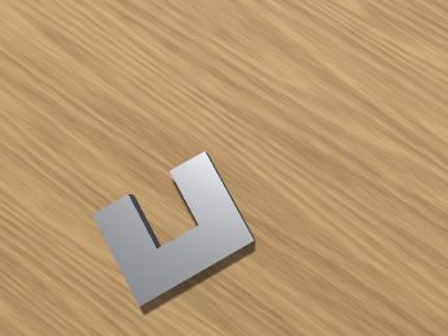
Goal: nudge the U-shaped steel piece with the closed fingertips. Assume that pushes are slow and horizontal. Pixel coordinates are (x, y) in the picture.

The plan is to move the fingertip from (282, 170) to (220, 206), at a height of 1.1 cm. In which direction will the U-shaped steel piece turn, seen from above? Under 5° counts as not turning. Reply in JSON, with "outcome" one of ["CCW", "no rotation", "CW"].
{"outcome": "no rotation"}
